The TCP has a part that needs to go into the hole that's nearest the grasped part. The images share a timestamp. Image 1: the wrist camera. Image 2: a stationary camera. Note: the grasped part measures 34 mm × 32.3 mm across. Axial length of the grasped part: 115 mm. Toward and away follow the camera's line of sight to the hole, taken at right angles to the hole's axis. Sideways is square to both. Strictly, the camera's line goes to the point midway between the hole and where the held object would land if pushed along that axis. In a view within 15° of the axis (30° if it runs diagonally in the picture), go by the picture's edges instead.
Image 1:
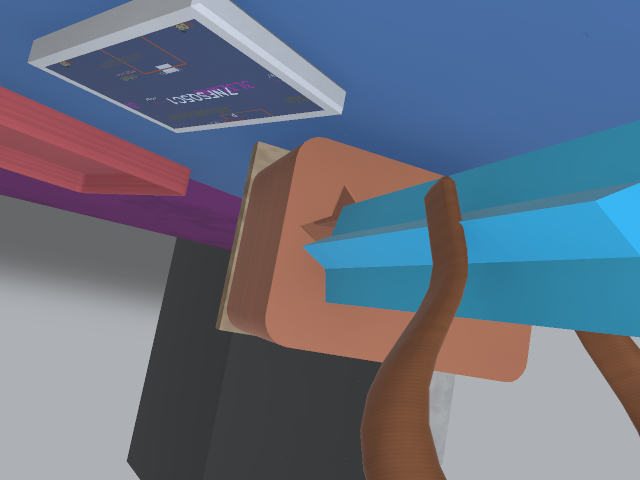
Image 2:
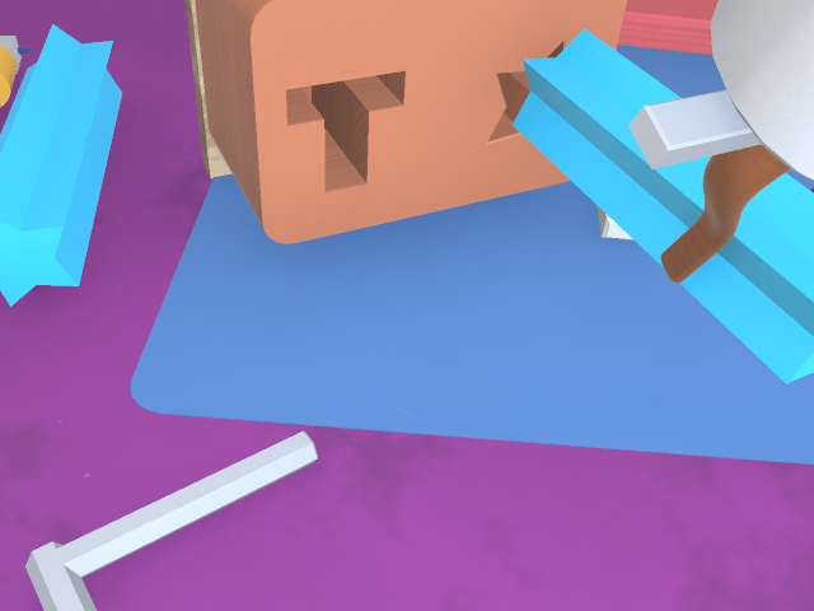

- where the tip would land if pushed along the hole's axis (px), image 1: (341, 257)
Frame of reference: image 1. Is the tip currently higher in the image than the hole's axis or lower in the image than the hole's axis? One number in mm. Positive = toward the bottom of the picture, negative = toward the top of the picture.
6.8
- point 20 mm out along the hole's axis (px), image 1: (377, 233)
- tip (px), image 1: (348, 257)
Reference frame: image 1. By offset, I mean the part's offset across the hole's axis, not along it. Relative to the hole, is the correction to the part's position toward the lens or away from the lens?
Away from the lens
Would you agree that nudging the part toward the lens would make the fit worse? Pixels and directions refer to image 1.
Yes
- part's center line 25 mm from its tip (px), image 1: (383, 254)
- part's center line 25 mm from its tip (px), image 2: (606, 125)
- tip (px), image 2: (558, 85)
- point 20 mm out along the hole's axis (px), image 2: (573, 132)
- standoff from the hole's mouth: 6.1 mm
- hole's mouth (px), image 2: (537, 101)
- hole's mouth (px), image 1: (350, 237)
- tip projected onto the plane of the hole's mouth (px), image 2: (548, 76)
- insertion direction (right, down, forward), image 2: [-0.42, -0.61, 0.67]
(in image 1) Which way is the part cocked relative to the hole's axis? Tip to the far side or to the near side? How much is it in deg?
far side, 0.1 degrees
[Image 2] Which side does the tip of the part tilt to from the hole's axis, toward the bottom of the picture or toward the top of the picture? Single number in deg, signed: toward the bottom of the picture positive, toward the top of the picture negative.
0.0
